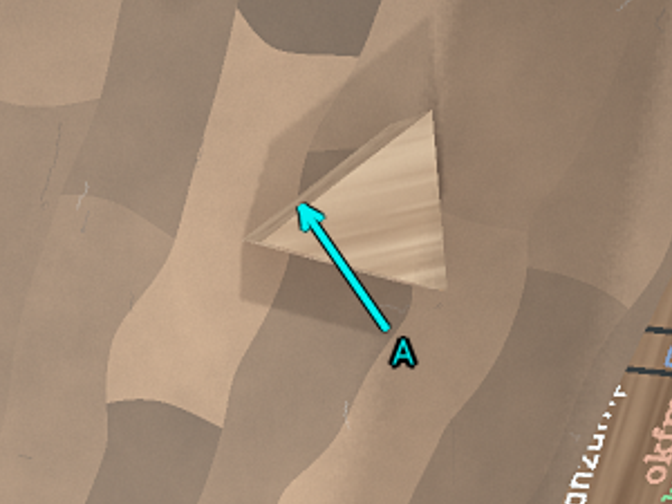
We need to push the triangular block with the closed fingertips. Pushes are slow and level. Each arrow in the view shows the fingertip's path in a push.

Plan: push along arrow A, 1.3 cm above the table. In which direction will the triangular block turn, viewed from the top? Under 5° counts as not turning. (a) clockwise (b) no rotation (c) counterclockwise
a
